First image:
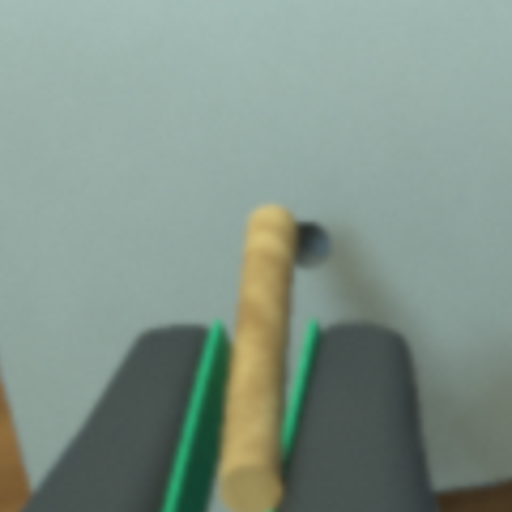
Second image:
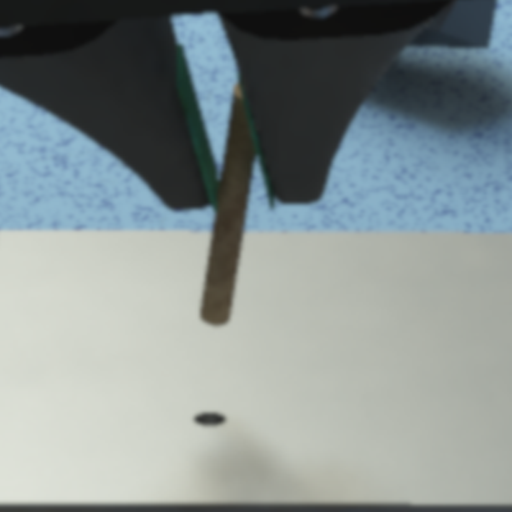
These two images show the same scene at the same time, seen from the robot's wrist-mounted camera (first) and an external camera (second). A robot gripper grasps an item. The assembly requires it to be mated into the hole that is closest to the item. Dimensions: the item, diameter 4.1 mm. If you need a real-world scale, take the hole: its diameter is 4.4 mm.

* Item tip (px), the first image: (271, 228)
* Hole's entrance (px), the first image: (306, 245)
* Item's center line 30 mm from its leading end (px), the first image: (254, 433)
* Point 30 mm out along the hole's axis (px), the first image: (227, 335)
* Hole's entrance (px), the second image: (209, 419)
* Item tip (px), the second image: (214, 315)
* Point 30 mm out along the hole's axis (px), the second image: (212, 207)
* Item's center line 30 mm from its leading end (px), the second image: (242, 134)
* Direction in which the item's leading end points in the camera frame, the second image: [-0.12, 0.73, 0.67]
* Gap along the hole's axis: 13 mm
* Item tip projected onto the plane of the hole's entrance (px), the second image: (213, 405)
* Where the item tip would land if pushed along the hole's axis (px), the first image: (303, 196)
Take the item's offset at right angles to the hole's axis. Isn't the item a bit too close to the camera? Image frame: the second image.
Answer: No
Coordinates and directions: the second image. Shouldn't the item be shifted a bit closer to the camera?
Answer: Yes
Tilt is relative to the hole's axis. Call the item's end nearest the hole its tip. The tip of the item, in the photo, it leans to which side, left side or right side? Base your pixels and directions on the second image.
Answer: left
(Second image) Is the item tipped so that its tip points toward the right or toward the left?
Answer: Its tip points toward the left.
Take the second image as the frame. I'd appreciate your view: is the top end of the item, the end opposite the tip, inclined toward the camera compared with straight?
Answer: Yes
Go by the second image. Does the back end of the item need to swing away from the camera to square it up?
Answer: Yes
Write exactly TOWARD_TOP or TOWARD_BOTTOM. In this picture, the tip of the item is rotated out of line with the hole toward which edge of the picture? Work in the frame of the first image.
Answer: TOWARD_TOP
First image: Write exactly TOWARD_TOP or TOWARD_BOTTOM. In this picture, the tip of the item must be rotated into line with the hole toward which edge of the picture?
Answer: TOWARD_BOTTOM
